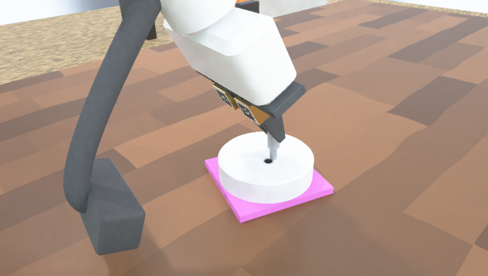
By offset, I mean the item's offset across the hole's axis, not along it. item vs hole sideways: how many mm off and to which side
4 mm, right

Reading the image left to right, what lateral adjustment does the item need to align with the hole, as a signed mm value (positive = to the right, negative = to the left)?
-4 mm

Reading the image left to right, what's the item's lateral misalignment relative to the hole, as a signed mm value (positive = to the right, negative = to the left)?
+4 mm

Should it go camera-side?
Yes.

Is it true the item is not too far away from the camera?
No

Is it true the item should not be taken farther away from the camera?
Yes
